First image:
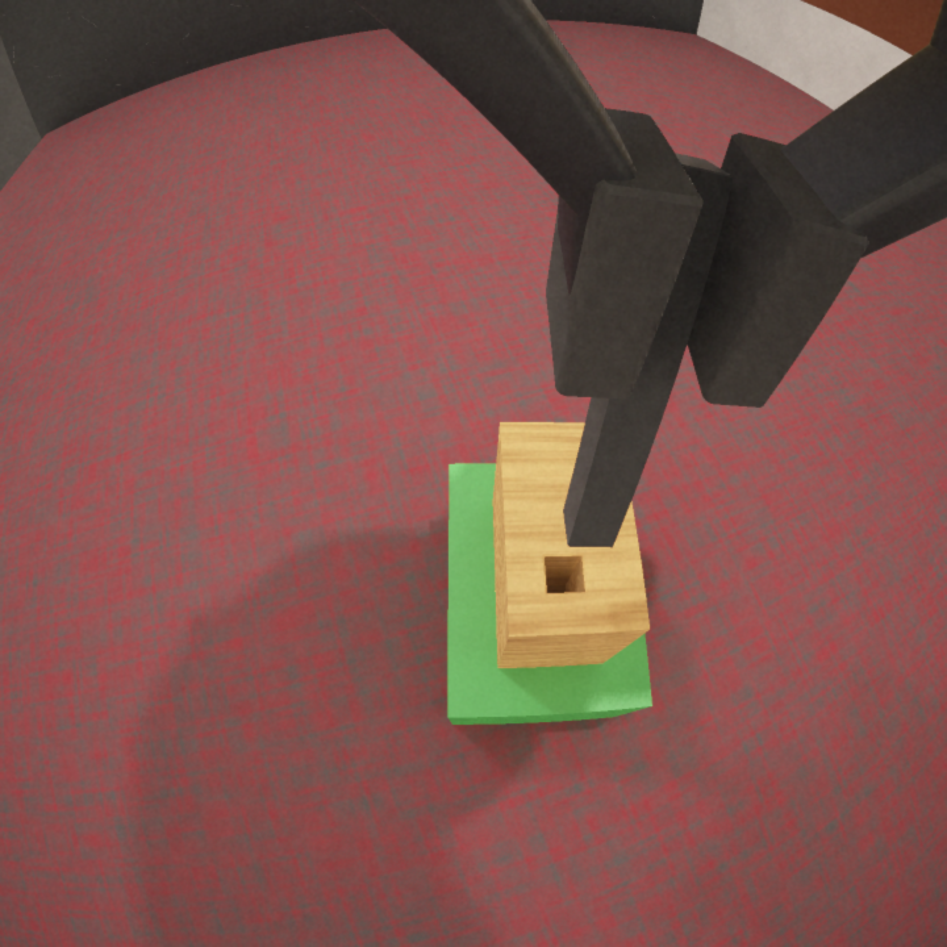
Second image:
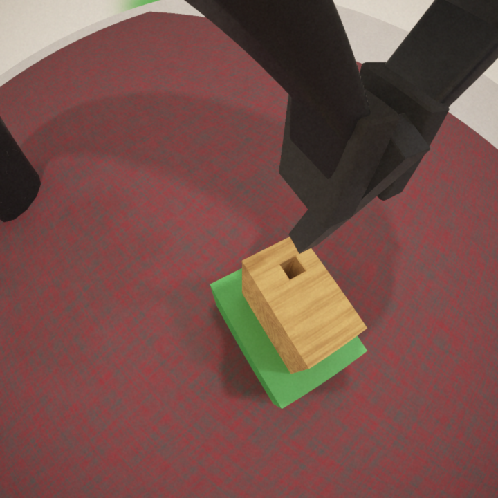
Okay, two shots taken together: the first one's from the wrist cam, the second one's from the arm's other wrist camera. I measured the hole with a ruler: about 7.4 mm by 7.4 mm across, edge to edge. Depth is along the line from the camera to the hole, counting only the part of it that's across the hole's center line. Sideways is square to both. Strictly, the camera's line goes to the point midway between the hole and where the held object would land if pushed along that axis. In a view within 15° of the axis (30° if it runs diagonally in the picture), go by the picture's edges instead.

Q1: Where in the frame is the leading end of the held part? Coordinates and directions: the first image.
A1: [587, 529]
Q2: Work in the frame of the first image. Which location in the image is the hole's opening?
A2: [565, 573]
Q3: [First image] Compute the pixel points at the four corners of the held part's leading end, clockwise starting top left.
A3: [562, 511], [605, 512], [612, 548], [567, 547]
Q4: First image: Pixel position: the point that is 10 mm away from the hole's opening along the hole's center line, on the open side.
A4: [574, 554]
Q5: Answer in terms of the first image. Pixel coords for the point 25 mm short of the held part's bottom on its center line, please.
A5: [627, 400]
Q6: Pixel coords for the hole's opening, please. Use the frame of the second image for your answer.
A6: [292, 267]
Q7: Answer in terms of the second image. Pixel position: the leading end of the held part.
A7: [303, 239]
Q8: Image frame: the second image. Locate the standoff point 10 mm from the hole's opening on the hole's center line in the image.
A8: [297, 255]
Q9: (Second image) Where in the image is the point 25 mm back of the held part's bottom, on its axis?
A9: [333, 209]
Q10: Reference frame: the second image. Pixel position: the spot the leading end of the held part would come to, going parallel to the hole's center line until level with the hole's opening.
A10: [292, 267]
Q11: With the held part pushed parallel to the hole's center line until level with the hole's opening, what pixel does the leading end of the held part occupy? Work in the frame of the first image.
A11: [564, 573]
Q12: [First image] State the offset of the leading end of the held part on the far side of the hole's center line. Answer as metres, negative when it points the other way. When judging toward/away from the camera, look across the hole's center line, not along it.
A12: -0.0001
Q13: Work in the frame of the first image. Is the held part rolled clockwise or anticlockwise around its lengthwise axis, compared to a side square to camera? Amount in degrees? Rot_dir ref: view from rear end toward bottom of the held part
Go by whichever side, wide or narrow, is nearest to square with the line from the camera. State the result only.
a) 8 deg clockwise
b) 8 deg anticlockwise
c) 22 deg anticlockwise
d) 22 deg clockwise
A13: c
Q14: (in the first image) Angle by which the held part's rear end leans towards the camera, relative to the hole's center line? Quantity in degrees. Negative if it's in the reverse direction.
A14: -13
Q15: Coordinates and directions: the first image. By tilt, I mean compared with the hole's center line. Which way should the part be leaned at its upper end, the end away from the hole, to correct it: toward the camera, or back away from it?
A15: Toward the camera
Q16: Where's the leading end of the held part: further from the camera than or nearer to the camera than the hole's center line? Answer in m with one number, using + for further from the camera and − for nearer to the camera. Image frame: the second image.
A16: 0.0000
